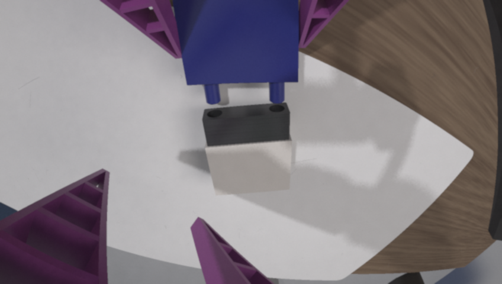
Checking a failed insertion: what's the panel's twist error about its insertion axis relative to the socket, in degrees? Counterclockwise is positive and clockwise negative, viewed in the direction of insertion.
-8°

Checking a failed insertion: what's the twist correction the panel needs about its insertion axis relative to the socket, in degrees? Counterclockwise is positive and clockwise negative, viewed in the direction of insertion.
8°

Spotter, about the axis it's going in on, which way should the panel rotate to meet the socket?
Counterclockwise

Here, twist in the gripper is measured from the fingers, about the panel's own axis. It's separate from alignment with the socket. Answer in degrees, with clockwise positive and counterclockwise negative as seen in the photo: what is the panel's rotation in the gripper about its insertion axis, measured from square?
+9°

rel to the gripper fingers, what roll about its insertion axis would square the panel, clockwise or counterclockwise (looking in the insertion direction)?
counterclockwise

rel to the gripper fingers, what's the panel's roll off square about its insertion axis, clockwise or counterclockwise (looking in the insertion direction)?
clockwise
